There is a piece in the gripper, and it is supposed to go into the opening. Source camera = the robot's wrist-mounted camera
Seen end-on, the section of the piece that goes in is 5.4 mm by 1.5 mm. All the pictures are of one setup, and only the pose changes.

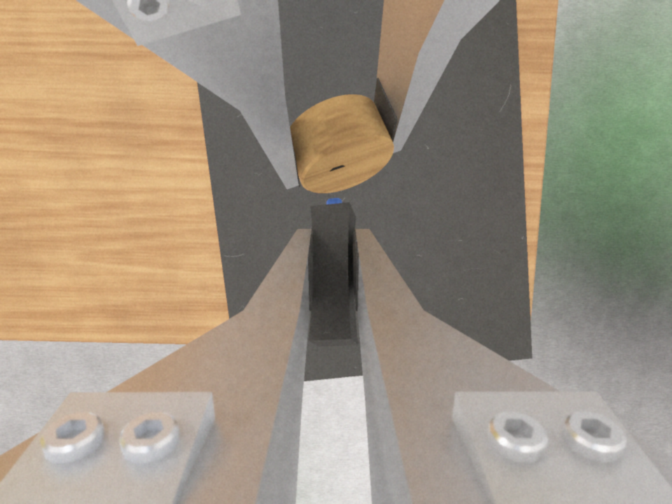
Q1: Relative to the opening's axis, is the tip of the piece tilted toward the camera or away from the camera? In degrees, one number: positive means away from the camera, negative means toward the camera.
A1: 5.0
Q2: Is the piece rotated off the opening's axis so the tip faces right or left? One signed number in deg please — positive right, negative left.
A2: 19.8
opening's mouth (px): (337, 167)

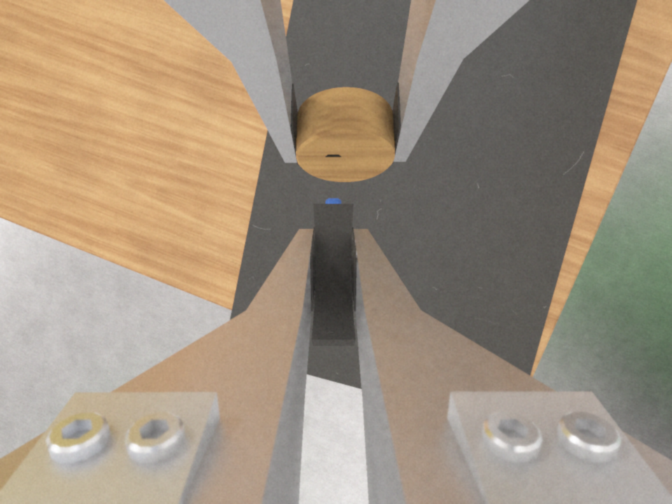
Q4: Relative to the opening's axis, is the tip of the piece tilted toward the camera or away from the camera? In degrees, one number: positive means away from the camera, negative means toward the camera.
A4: 0.0
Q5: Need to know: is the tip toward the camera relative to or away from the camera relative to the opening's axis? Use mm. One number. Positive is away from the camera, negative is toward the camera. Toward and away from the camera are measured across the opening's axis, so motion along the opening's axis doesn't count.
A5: 0
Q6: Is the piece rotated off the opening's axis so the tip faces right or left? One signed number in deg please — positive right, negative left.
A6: 0.0
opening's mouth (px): (333, 155)

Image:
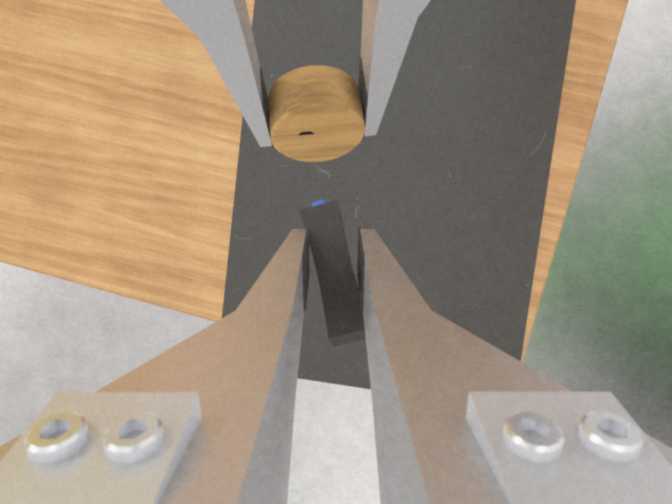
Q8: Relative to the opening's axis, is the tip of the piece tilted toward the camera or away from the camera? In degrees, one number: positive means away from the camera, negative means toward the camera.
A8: 2.6
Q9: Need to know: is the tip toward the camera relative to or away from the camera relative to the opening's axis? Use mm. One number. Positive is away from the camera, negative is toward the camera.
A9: 0
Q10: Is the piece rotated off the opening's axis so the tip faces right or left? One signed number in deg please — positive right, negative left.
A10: -6.7
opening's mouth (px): (306, 133)

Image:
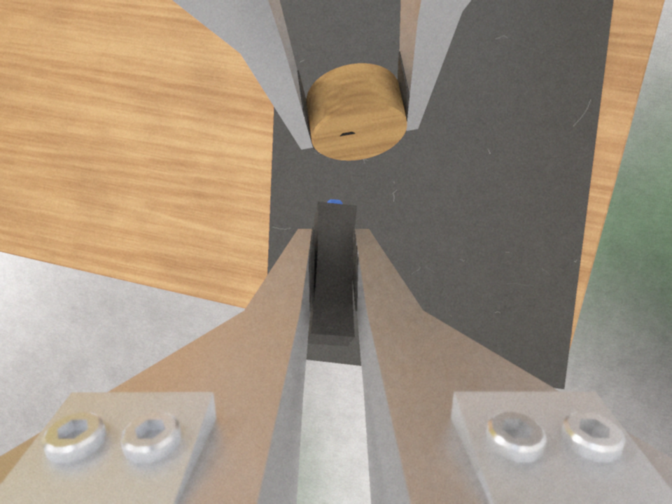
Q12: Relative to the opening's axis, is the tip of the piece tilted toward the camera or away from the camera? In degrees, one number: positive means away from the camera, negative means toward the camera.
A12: 5.7
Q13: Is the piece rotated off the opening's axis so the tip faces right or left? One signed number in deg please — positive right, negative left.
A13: 9.3
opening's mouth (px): (347, 133)

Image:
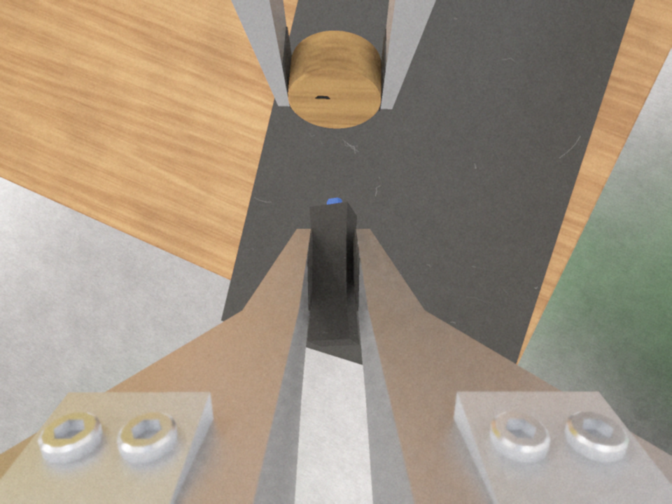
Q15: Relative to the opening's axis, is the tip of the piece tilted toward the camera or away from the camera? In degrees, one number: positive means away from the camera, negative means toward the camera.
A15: -0.1
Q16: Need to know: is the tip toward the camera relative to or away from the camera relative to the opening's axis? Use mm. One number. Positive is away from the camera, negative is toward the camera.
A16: -2
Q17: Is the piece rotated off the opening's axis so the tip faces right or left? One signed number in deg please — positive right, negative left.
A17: -2.6
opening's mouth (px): (322, 97)
